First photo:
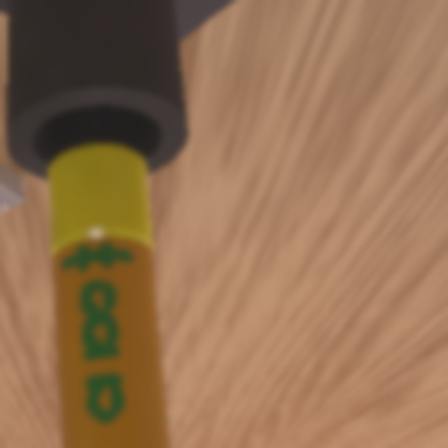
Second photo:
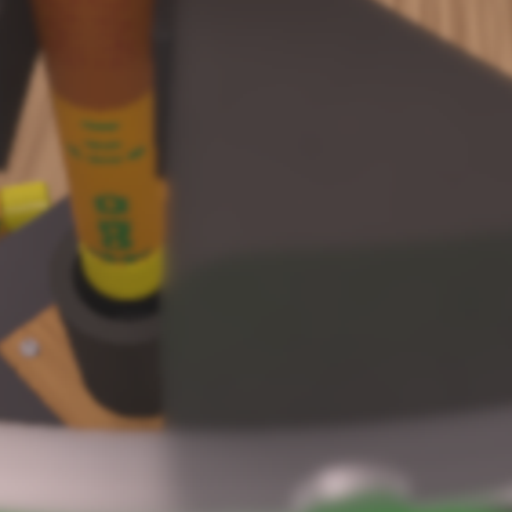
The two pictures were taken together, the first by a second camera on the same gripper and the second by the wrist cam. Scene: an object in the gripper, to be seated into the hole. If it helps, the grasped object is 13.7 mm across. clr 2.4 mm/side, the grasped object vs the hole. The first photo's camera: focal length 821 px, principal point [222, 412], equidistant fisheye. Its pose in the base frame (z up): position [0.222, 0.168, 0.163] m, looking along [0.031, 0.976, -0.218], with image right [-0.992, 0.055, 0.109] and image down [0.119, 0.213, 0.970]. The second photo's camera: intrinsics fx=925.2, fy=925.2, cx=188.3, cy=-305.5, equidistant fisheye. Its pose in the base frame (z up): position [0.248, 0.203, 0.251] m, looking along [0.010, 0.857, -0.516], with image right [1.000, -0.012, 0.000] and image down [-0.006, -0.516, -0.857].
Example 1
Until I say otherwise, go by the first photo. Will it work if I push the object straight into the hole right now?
Yes. It's lined up and straight, so slide it straight in.
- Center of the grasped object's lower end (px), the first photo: [96, 165]
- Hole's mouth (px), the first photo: [97, 141]
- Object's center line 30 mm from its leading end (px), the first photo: [110, 372]
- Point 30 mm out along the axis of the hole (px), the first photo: [110, 342]
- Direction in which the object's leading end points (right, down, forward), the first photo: [-0.11, -0.97, 0.22]
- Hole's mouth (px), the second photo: [126, 273]
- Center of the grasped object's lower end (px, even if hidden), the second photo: [127, 263]
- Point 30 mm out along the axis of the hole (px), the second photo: [115, 193]
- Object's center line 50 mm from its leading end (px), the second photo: [107, 102]
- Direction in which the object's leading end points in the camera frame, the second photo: [0.00, 0.86, 0.51]
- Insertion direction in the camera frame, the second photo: [0.00, 0.86, 0.52]
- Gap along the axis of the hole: 3.9 mm
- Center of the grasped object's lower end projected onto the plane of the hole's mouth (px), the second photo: [128, 272]
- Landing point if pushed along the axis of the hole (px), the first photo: [95, 142]
